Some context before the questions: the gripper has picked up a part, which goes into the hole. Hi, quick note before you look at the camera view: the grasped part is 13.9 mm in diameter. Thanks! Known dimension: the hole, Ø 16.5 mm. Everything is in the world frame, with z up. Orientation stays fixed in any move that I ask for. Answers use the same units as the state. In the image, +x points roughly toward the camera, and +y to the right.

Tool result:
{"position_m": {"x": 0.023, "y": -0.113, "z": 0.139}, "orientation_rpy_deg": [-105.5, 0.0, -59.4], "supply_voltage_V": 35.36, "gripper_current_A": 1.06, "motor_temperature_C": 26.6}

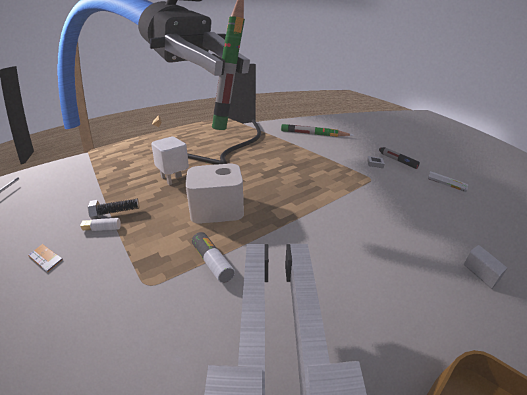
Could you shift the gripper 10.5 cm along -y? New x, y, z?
{"x": 0.023, "y": -0.218, "z": 0.139}

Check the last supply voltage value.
35.36 V
